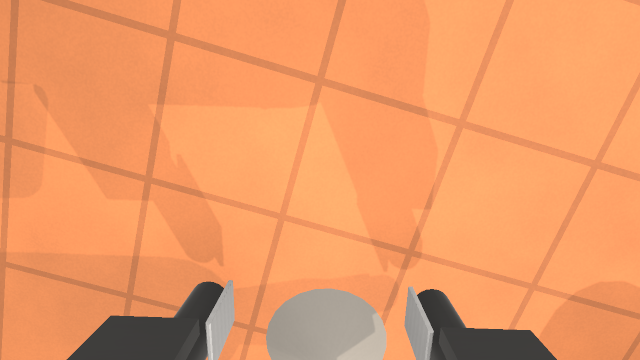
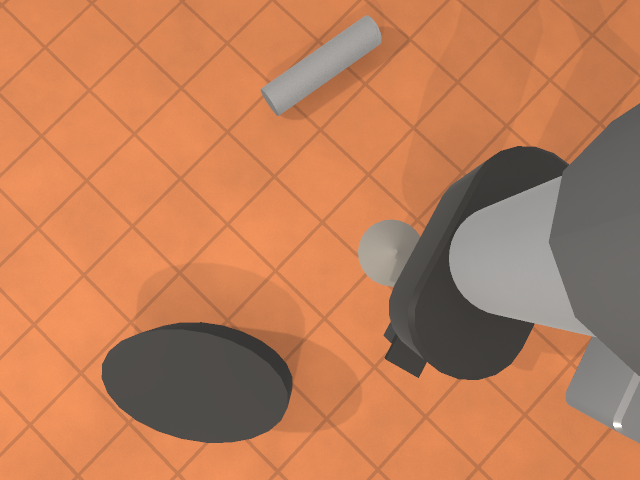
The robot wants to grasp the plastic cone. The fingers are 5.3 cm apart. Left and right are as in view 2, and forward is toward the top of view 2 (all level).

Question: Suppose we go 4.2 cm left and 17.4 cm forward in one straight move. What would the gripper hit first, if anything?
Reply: The plastic cone
